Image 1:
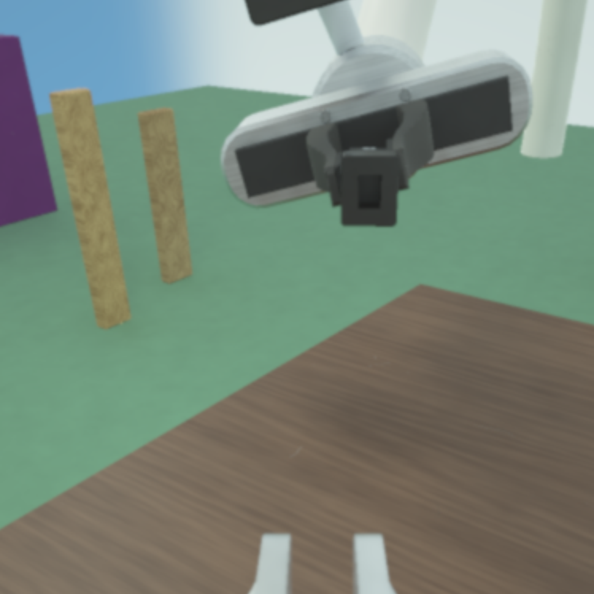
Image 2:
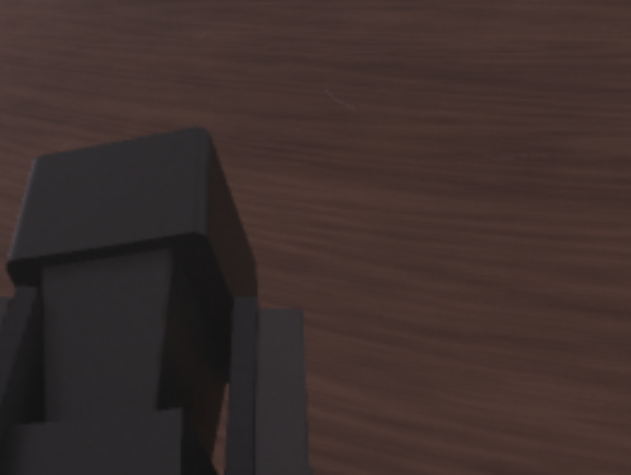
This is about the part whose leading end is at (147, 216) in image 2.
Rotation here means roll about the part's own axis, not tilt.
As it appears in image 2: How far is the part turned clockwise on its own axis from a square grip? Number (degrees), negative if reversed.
-13

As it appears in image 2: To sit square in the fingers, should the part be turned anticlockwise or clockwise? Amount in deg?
Clockwise, 13°

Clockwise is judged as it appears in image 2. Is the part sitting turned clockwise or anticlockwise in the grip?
Anticlockwise
